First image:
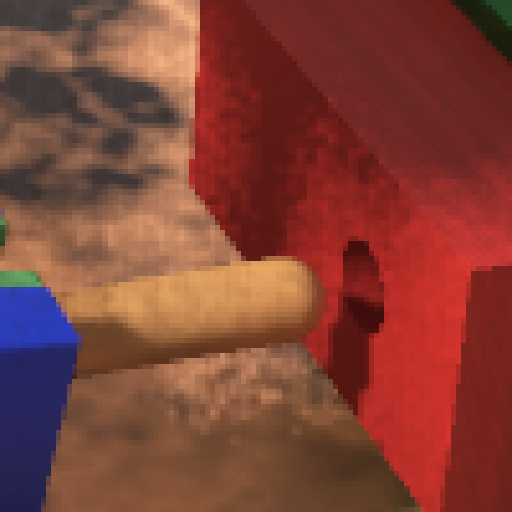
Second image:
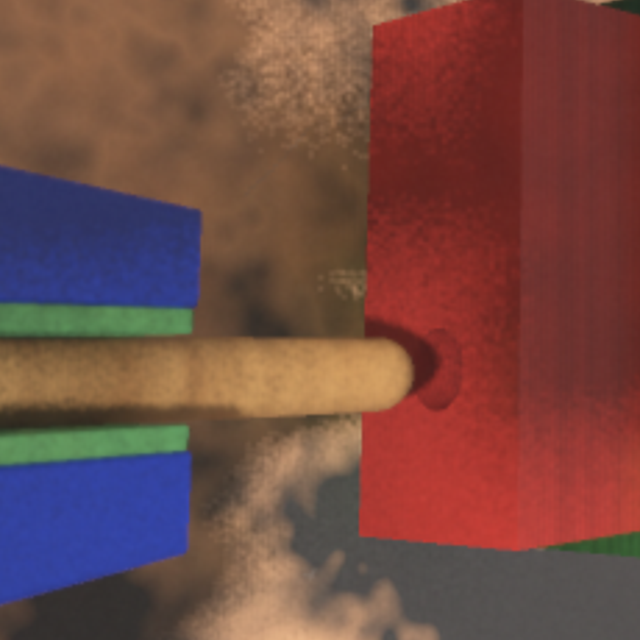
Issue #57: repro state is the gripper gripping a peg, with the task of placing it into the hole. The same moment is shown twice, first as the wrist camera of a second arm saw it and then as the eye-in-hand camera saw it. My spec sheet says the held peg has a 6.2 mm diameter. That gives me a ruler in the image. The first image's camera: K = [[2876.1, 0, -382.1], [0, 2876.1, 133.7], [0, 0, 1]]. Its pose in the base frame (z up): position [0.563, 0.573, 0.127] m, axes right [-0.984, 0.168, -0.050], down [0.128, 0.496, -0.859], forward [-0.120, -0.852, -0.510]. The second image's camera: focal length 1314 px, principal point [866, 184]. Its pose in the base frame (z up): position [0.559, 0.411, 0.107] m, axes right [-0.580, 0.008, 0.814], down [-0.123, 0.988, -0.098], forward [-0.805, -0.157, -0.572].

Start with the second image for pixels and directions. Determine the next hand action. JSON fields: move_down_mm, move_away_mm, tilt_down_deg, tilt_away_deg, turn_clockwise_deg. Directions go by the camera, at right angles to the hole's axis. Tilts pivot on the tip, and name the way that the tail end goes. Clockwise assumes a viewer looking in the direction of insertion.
{"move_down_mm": -0.3, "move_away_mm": 0.2, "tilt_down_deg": 0, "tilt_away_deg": 0, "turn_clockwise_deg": 0}
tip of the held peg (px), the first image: [321, 294]
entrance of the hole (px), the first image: [363, 286]
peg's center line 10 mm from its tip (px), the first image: [190, 315]
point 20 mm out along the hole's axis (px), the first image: [101, 328]
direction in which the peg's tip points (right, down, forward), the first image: [0.98, -0.14, 0.14]
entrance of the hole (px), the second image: [437, 369]
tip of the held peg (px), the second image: [406, 373]
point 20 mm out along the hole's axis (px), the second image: [217, 374]
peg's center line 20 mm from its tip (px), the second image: [173, 379]
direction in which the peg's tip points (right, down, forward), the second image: [0.58, 0.10, 0.81]
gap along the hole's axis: 3 mm
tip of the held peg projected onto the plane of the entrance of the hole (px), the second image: [438, 373]
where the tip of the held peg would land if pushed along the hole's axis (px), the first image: [365, 287]
